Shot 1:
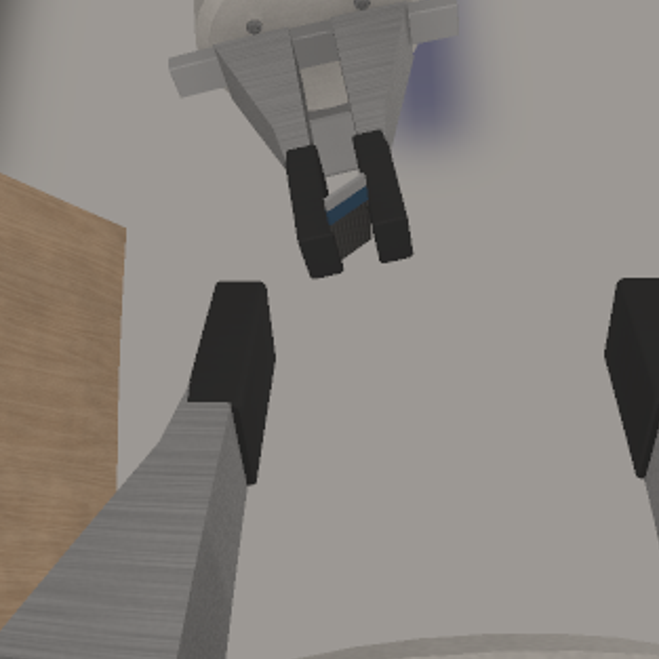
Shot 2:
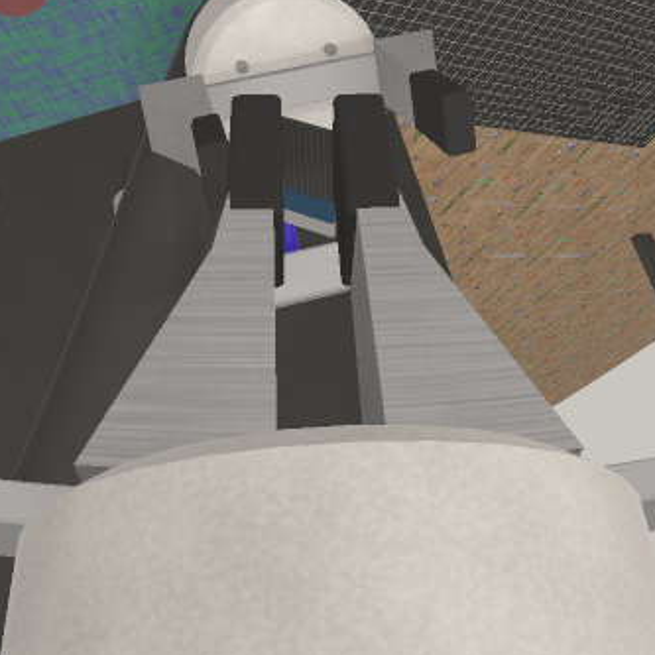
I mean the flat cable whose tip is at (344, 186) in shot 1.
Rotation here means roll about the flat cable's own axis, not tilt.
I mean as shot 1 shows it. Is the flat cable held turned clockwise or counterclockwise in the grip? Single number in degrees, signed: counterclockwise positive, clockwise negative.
28
